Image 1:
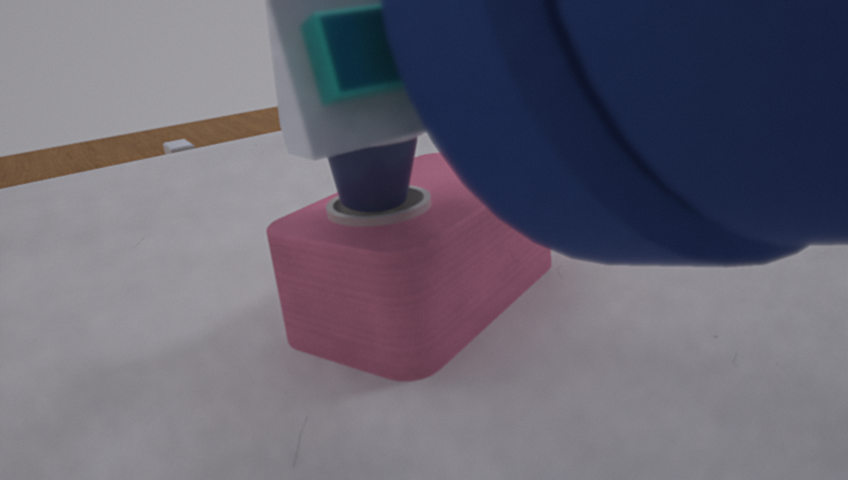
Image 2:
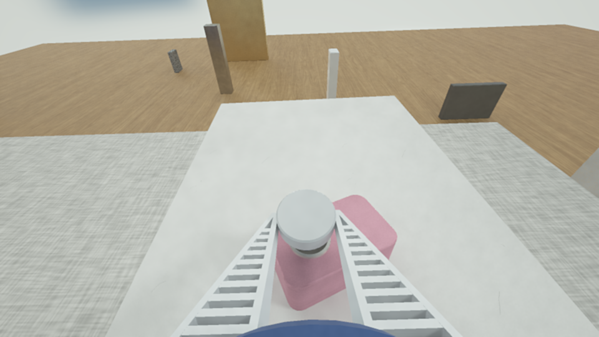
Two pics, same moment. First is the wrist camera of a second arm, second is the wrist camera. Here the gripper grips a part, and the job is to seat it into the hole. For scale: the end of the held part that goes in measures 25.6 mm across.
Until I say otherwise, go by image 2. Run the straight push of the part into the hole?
Not yet. Swing the part's tail end 11° further from the camera, pivoting on its bottom. Shift the part 1.9 mm to the right and 1.2 mm further from the camera. Then push it straight in.
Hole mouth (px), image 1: (378, 200)
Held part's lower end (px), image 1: (373, 196)
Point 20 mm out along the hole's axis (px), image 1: (369, 132)
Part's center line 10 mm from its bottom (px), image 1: (371, 164)
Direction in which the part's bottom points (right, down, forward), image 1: [0.01, 0.86, 0.52]
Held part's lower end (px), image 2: (306, 237)
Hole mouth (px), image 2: (309, 237)
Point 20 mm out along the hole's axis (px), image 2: (309, 220)
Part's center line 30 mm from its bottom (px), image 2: (306, 217)
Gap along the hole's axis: 1.9 mm
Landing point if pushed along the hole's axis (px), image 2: (306, 238)
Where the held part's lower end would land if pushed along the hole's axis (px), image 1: (374, 202)
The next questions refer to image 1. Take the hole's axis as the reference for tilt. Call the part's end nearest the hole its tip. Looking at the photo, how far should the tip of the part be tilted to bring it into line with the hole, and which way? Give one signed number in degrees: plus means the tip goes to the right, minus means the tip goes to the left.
4°
